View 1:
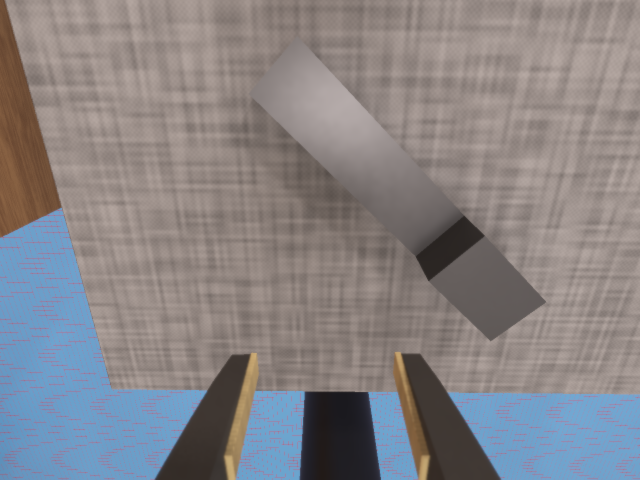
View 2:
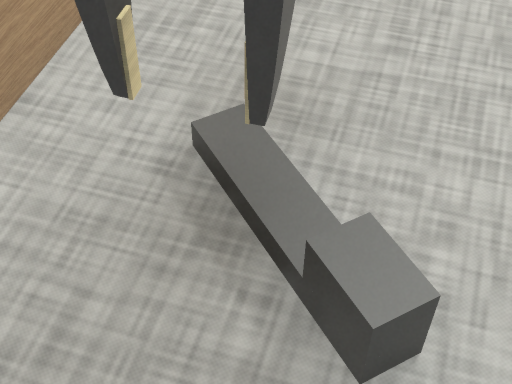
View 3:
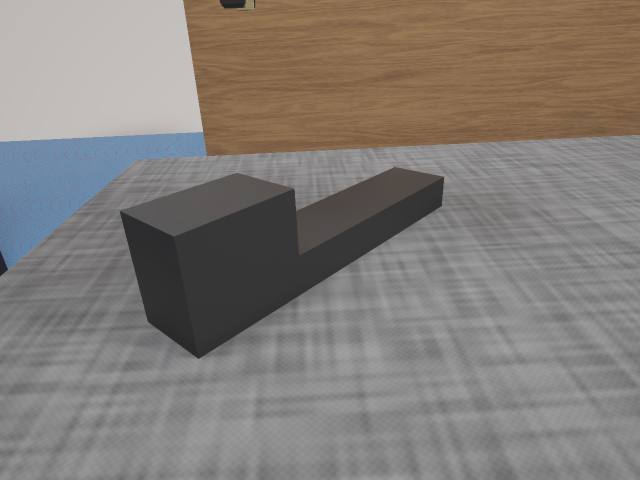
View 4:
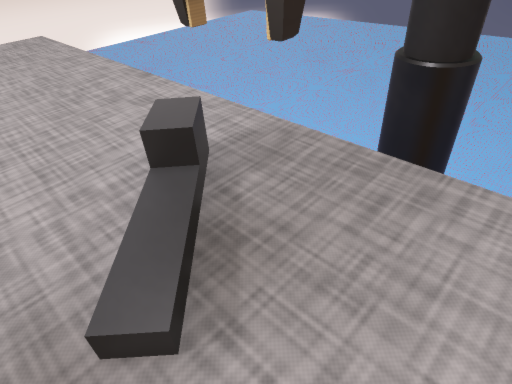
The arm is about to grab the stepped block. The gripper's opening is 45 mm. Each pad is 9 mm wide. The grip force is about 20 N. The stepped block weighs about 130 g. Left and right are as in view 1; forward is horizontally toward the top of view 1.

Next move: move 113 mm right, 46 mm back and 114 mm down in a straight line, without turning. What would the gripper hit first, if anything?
The stepped block
